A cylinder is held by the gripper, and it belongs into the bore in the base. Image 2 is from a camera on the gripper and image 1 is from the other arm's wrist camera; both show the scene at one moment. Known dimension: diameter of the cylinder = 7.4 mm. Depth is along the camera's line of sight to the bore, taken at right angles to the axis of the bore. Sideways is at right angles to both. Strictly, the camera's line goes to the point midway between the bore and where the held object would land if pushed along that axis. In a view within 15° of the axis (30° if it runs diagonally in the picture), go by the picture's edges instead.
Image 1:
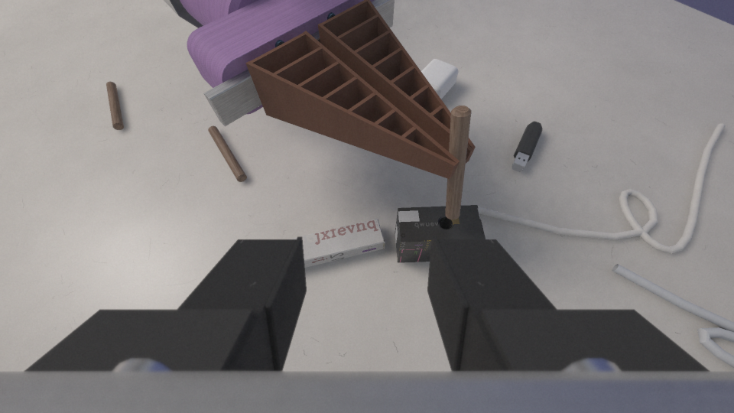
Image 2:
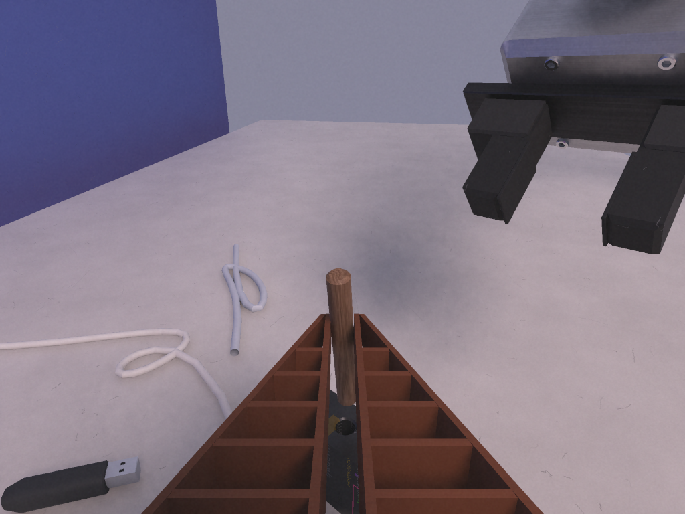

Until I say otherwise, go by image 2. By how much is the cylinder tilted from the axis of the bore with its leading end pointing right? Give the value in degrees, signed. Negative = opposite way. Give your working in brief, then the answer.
Leading end at [347, 399]
50 mm back along its center line: [340, 306]
If it were straight, that would be at [348, 284]
The difference has a component of 7.4 px left
At about 3.07 px/mm, that's 7.4 / 3.07 = 2.4 mm
Its tail end leans asin(2.4 / 50) = 3° that way, so its leading end points right
Answer: 3
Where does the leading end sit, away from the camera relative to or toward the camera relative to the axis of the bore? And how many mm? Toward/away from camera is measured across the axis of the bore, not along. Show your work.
Image 2: leading end at [347, 399], bore at [345, 426]
Image 1: leading end at [452, 215], bore at [446, 222]
Let g be the gap along the axis, d the offset away from image 2's camera, and s the offset to the right in image 2
s ≈ 0.7 mm
In image 2 it looks 9.7 mm out along the axis: 0.7 g + 0.72 d = 9.7
In image 1 it looks 1.5 mm across the axis (right is positive): 0.94 d - 0.34 s = 1.5
Solving: g = 12.0 mm, d = 1.8 mm
Answer: away, 1.8 mm
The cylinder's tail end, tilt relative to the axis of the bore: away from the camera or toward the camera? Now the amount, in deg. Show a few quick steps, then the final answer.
If it were straight, the cylinder would be seen about 47° from end-on
It's seen about 34° from end-on
Its tail end leans 47 - 34 = 13° toward the camera, so its leading end points away from the camera
Answer: toward, 13°
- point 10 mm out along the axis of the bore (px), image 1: [449, 214]
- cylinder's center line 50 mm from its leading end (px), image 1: [458, 138]
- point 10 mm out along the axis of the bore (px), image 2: [345, 406]
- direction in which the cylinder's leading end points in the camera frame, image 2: [0.05, 0.78, 0.62]
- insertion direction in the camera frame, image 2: [0.00, 0.91, 0.42]
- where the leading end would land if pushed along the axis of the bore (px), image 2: [347, 422]
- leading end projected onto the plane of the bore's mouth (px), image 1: [447, 225]
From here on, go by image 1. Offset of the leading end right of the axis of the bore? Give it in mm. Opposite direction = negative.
1.5
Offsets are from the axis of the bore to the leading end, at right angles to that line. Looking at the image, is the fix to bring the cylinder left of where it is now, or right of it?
The fix is to bring it left.
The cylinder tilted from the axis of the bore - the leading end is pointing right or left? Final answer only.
right
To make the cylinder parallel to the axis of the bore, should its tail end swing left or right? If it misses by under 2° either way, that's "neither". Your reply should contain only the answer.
right
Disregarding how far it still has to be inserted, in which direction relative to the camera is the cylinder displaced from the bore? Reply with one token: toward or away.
toward
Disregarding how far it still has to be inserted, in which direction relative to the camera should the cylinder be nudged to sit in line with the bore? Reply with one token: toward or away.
away
